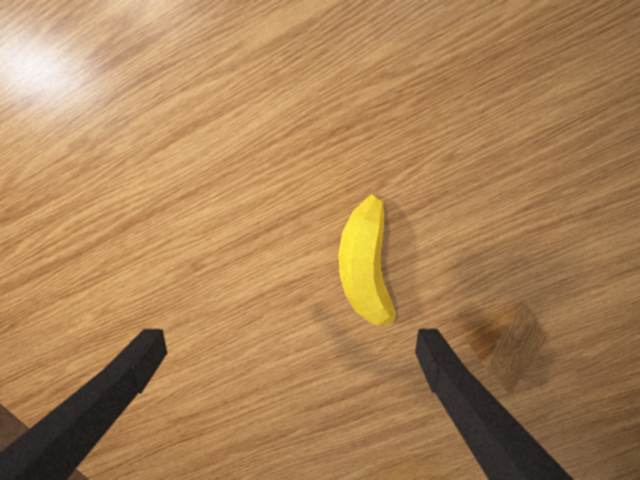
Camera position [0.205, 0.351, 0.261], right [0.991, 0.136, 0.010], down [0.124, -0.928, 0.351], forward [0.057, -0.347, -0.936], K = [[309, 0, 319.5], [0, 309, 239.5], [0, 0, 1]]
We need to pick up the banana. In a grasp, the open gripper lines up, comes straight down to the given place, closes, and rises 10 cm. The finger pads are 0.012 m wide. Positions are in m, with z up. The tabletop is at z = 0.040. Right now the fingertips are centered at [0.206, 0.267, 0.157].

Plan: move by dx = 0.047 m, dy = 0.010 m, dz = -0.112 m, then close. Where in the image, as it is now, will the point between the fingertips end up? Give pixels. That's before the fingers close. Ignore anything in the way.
[367, 237]

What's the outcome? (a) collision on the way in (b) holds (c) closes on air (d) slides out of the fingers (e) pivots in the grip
b
